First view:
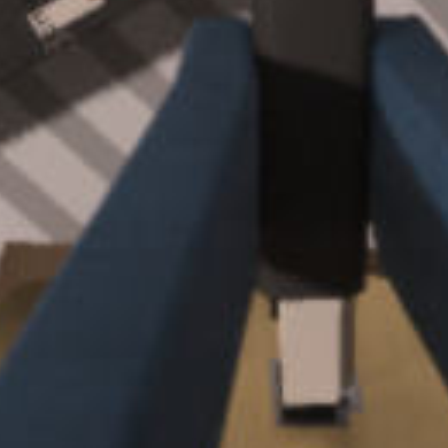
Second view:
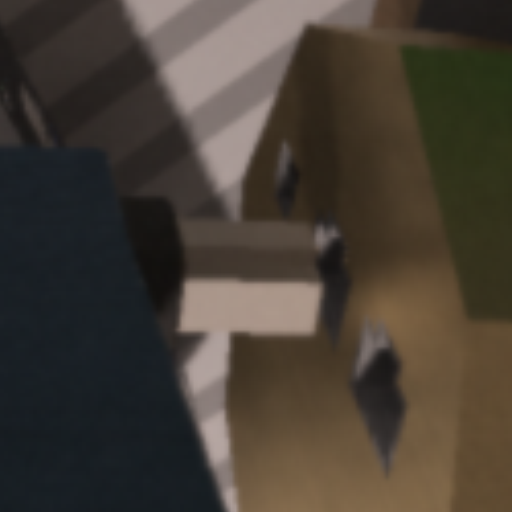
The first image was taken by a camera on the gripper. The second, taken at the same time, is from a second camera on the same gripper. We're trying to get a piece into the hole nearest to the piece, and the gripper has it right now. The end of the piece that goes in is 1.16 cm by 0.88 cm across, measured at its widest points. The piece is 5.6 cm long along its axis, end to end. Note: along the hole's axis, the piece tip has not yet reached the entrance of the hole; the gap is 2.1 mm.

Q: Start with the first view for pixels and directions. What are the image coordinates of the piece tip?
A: (307,377)
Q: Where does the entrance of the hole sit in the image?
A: (307,392)
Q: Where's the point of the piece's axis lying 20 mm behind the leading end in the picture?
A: (308,234)
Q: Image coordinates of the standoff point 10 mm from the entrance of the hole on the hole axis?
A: (312,324)
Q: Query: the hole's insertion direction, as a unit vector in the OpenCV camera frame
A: [-0.05, 0.91, 0.42]
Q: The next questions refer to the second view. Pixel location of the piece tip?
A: (307,277)
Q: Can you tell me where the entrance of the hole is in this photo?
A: (327,278)
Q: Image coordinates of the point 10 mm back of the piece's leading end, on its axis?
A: (217,274)
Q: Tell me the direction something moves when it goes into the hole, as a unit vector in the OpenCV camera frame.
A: [0.99, 0.07, 0.09]
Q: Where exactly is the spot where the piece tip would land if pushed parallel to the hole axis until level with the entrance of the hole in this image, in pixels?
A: (326,278)
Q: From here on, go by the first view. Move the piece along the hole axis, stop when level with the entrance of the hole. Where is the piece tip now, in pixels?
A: (306,391)
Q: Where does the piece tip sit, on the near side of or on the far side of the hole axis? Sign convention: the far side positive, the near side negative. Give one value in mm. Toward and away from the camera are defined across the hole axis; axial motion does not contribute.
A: 0
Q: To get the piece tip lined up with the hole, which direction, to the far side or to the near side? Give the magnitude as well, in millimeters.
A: 0 mm
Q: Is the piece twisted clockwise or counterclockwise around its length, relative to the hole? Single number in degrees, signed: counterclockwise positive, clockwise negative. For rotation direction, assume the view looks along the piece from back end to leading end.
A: 0
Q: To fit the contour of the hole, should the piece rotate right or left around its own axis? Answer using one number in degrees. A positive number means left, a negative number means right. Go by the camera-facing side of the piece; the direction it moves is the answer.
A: 0
